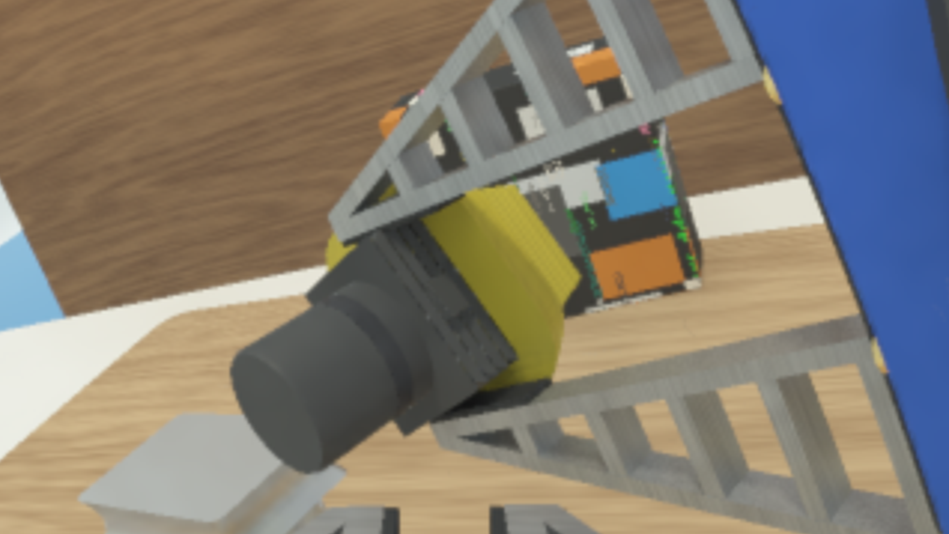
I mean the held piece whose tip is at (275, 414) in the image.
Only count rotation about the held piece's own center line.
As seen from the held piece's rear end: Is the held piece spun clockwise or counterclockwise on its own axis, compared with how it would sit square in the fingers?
Clockwise

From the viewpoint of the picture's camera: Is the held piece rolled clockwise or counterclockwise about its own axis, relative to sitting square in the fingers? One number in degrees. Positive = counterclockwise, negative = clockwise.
15

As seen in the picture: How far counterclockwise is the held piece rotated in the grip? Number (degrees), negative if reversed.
15

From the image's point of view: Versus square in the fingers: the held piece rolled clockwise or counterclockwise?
Counterclockwise
